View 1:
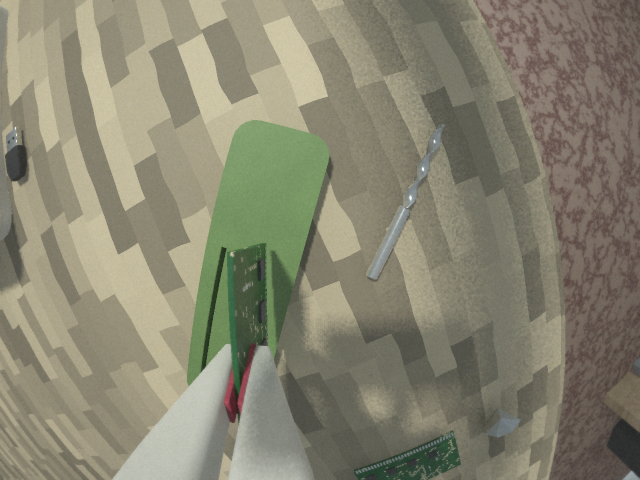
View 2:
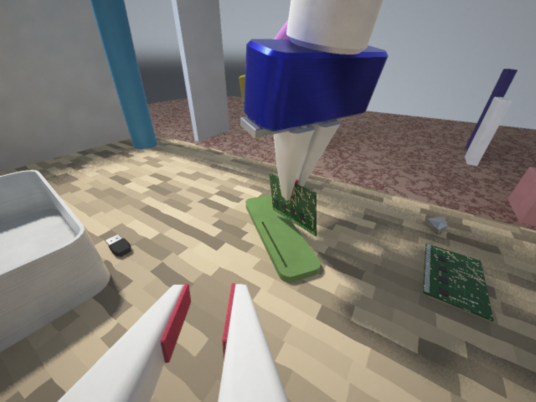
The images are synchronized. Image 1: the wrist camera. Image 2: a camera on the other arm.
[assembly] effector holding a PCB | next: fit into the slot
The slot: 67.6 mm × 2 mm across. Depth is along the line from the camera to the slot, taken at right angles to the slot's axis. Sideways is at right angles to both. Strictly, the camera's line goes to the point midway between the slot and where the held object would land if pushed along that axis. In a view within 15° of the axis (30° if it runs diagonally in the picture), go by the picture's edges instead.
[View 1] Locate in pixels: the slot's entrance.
(210, 321)

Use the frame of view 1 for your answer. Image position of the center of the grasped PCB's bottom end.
(265, 330)

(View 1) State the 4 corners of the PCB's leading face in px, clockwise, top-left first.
(262, 246), (266, 246), (270, 401), (267, 401)

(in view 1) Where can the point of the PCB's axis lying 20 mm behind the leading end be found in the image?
(255, 350)

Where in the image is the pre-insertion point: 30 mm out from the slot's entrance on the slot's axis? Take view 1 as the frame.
(187, 356)

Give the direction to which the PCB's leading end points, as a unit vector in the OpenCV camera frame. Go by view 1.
[-0.01, -0.04, 1.00]

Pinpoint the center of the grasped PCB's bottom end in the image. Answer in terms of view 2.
(292, 221)

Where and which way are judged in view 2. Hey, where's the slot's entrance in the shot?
(273, 241)

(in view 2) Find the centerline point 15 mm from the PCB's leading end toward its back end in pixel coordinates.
(291, 208)

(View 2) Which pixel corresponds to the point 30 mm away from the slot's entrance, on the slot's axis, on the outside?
(273, 217)

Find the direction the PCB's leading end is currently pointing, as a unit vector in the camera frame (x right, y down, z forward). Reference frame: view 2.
[0.11, 0.88, 0.46]

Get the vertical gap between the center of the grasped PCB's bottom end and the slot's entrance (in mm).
12.1

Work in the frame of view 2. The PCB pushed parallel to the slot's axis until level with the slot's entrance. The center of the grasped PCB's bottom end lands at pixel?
(291, 230)

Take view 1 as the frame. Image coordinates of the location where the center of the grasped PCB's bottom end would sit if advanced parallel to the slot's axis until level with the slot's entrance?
(268, 317)

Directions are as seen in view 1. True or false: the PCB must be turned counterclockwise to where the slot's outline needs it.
False

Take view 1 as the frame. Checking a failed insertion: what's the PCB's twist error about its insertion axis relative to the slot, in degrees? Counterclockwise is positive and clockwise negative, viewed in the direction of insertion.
15°

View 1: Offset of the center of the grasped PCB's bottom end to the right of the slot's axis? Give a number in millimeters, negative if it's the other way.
22.0

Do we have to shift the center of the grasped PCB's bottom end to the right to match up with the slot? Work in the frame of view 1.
No

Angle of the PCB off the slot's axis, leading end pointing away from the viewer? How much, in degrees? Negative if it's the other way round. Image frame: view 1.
6

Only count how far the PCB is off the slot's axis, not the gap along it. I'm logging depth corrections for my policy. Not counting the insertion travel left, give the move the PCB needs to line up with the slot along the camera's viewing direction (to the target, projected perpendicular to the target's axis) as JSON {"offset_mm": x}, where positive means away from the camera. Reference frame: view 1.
{"offset_mm": 14.4}

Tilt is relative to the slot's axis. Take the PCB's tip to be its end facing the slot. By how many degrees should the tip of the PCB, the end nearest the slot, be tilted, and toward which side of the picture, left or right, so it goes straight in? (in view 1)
6° to the left

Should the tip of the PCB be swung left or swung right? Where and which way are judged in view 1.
It should be swung left.

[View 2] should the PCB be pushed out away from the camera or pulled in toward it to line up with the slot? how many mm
pulled in toward the camera, 18.9 mm

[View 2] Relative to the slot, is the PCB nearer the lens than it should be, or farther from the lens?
Farther

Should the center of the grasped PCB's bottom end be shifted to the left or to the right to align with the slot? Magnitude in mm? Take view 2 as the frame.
18.3 mm left

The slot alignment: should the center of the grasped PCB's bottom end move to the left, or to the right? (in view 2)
Left

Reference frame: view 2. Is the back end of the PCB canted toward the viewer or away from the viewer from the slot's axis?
Away

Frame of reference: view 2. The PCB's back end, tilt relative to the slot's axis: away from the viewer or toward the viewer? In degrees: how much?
4° away
